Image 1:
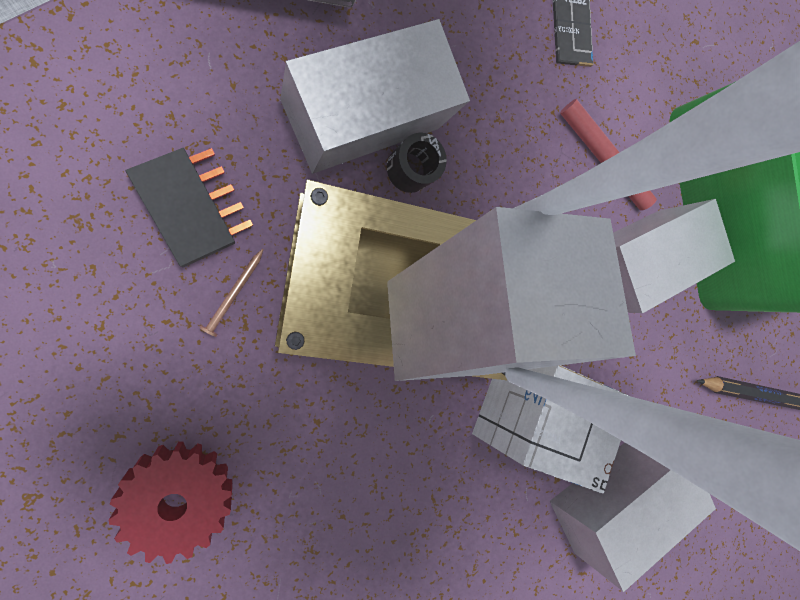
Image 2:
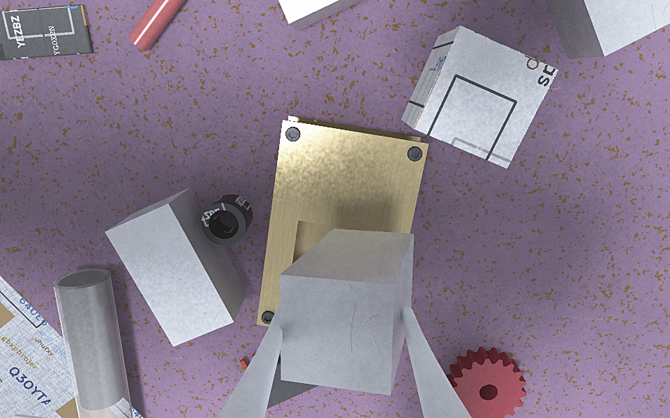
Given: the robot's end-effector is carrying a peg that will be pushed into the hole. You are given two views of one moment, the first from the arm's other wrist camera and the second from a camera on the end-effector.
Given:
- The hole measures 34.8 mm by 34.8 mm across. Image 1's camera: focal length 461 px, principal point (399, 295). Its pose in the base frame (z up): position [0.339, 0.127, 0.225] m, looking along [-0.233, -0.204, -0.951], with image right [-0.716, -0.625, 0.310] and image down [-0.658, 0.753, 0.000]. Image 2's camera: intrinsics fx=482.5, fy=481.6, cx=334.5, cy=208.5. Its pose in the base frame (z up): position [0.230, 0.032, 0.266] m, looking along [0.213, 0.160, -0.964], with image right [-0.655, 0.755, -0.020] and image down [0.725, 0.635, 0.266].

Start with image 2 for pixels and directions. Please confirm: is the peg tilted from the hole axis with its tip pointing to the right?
Yes
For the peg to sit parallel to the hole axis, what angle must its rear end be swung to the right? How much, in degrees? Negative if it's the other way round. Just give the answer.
+13
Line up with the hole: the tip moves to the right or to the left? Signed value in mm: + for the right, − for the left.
-19.9
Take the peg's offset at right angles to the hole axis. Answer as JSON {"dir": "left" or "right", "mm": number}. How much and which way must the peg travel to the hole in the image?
{"dir": "left", "mm": 19.9}
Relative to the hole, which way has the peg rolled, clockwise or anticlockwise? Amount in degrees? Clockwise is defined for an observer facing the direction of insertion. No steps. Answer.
9 degrees anticlockwise
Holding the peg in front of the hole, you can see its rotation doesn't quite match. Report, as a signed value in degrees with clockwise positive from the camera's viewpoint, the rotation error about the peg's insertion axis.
-9 degrees
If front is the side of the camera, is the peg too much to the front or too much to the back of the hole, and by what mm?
Too much to the front, 5.7 mm.
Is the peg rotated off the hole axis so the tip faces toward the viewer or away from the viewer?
Away
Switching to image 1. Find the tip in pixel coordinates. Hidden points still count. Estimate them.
(435, 329)
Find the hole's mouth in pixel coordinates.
(395, 276)
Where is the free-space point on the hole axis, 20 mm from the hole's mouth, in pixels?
(411, 274)
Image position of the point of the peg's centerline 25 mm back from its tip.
(472, 316)
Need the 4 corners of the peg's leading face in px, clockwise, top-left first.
(387, 281), (471, 283), (481, 375), (394, 381)
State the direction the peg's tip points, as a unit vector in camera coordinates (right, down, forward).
[-0.39, 0.22, 0.89]
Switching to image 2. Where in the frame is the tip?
(372, 270)
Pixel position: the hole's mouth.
(328, 259)
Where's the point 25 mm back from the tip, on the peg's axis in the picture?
(361, 289)
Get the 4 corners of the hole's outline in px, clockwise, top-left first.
(298, 220), (369, 231), (357, 296), (288, 286)
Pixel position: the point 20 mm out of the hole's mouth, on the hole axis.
(327, 275)
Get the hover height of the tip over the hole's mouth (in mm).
28.2
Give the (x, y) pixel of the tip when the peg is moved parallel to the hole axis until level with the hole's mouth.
(368, 247)
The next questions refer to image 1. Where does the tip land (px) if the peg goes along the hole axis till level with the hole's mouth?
(409, 324)
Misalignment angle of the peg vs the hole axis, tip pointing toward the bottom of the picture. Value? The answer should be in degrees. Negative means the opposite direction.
+13
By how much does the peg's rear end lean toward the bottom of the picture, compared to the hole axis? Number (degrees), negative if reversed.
-13
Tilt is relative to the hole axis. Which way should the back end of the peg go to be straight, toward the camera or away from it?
Toward the camera, by 5°.
